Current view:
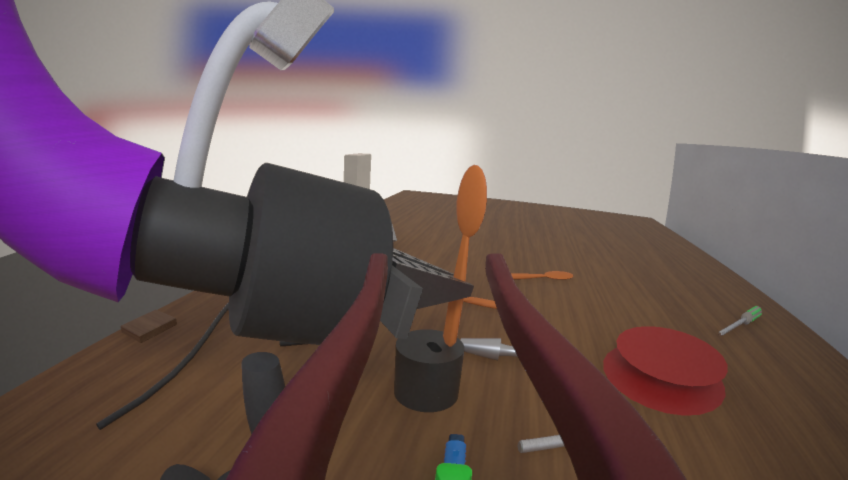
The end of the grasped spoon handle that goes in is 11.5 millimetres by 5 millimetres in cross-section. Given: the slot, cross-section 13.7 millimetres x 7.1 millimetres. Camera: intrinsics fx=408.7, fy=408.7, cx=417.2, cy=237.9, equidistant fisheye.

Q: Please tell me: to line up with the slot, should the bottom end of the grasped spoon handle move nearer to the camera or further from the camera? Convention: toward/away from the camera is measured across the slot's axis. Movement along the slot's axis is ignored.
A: nearer
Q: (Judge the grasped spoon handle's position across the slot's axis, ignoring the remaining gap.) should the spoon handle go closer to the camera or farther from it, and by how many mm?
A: closer to the camera, 4.8 mm
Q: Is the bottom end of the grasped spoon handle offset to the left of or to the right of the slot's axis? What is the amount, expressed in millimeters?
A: right, 8.9 mm
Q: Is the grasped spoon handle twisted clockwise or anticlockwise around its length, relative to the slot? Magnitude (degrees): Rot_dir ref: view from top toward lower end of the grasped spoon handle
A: anticlockwise, 4 deg
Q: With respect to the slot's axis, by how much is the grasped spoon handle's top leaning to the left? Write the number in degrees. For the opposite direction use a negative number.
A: -3
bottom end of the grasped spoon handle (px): (448, 343)
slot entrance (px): (434, 347)
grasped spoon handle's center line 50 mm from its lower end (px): (460, 271)
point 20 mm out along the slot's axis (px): (436, 318)
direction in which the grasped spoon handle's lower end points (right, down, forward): [-0.11, 0.96, 0.27]
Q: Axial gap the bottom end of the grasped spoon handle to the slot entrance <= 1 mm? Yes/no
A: yes
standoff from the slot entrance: 0.6 mm
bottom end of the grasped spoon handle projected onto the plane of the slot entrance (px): (448, 344)
